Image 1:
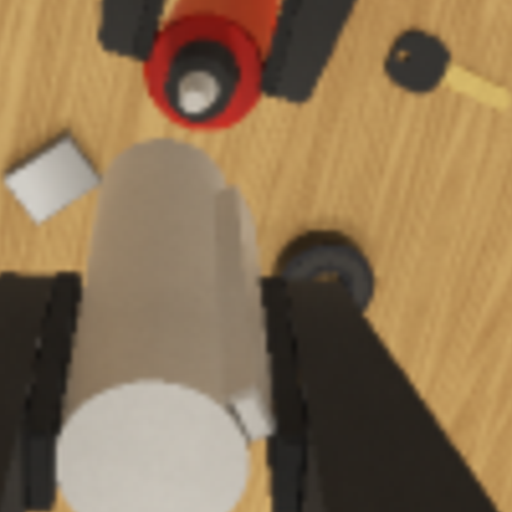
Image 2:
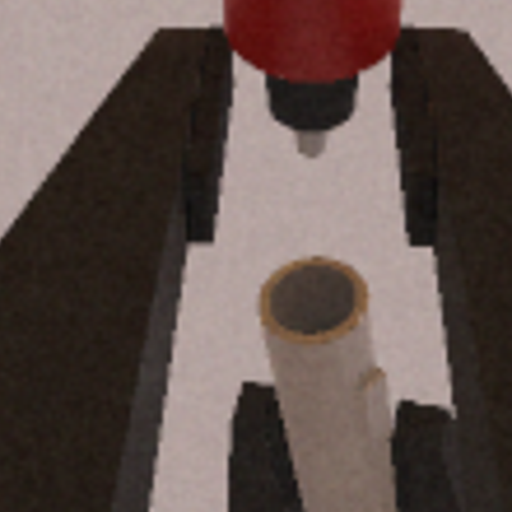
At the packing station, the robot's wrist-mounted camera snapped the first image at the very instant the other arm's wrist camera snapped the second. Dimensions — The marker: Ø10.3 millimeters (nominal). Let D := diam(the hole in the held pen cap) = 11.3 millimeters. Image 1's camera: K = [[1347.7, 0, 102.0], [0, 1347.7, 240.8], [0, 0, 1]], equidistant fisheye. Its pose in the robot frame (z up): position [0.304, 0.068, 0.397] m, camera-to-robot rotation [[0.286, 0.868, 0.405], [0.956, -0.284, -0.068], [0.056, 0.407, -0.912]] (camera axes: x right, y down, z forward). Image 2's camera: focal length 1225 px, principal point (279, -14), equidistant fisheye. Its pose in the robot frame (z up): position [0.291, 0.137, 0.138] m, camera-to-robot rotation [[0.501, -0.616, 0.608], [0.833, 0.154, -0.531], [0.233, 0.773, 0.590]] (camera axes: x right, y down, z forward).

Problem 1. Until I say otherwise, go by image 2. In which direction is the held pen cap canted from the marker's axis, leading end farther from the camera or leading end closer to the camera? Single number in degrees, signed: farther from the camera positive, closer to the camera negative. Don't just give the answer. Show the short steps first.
Leading end at (312, 298)
50 mm back along its center line: (344, 484)
If it were straight, that would be at (310, 491)
The difference has a component of 6.5 px farther from the camera
At about 5.33 px/mm, that's 6.5 / 5.33 = 1.2 mm
Its rear end leans asin(1.2 / 50) = 1° that way, so its leading end points closer to the camera
So: -1

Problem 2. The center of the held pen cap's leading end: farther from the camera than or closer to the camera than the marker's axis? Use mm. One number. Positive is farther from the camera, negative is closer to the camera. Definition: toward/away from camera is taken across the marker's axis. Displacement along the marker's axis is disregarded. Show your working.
Image 2: leading end at (312, 298), marker at (311, 147)
Image 1: leading end at (163, 199), marker at (193, 101)
Let g be the gap along the axis, d the offset away from image 2's camera, and s the offset to the right in image 2
s ≈ 0.3 mm
In image 2 it looks 19.4 mm out along the axis: 0.72 g - 0.7 d = 19.4
In image 1 it looks 11.2 mm out along the axis: 0.26 g + 0.96 d - 0.1 s = 11.2
Solving: g = 30.3 mm, d = 3.5 mm
So: 3.5

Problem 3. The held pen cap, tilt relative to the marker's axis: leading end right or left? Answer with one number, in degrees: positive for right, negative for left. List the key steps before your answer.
Leading end at (312, 298)
50 mm back along its center line: (344, 484)
If it were straight, that would be at (310, 491)
The difference has a component of 34.4 px right
At about 6.32 px/mm, that's 34.4 / 6.32 = 5.4 mm
Its rear end leans asin(5.4 / 50) = 6° that way, so its leading end points left
So: -6
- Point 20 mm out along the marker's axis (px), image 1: (177, 143)
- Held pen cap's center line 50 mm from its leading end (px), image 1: (153, 435)
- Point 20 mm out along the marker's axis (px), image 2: (310, 266)
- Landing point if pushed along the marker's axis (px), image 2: (314, 126)
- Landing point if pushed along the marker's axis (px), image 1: (189, 126)

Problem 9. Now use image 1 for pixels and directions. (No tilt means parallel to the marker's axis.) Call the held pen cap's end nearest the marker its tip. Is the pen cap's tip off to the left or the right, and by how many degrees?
The left, 6°

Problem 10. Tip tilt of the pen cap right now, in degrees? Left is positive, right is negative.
+6°
